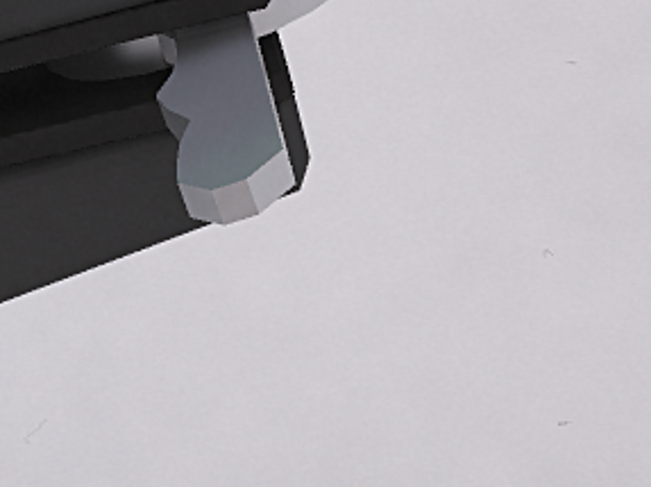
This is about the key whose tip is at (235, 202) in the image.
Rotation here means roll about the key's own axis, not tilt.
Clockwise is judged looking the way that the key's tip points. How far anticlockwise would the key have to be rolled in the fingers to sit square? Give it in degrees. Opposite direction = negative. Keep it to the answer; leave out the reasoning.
5

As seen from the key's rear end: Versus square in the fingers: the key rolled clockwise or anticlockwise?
Clockwise

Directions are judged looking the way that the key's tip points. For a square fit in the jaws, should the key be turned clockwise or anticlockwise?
Anticlockwise
